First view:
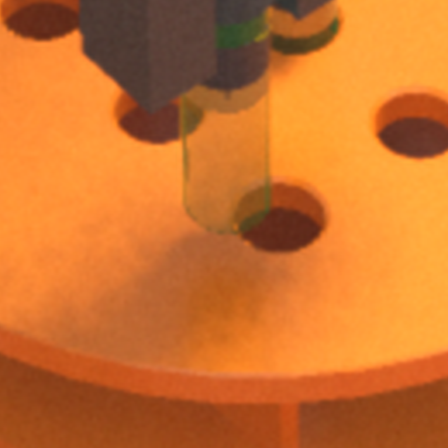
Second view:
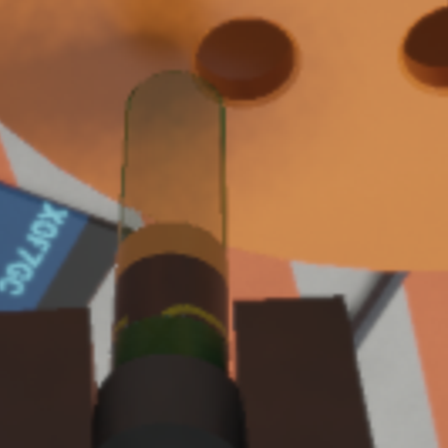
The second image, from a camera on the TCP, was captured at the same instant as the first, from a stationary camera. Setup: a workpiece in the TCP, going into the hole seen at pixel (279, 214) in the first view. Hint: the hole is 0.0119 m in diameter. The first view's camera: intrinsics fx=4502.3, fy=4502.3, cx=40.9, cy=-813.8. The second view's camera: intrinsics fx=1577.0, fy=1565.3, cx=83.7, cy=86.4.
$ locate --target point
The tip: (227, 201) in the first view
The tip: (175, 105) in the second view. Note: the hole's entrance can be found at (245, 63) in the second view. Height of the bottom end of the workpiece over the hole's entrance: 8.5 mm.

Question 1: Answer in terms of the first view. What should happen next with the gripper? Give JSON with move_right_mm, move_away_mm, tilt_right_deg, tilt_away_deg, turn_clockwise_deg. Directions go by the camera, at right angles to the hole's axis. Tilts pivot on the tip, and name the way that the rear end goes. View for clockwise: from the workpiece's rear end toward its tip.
{"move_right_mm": 6.8, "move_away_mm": 5.5, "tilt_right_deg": 0, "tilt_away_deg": 5, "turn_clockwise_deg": 0}
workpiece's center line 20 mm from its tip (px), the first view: (225, 104)
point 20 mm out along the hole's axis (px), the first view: (279, 108)
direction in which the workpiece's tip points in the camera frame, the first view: [0.04, 0.76, 0.65]
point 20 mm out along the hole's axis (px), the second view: (260, 163)
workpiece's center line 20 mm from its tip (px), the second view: (172, 224)
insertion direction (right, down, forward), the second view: [0.00, -0.56, 0.83]
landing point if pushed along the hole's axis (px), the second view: (172, 65)
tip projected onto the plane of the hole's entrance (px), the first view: (227, 246)
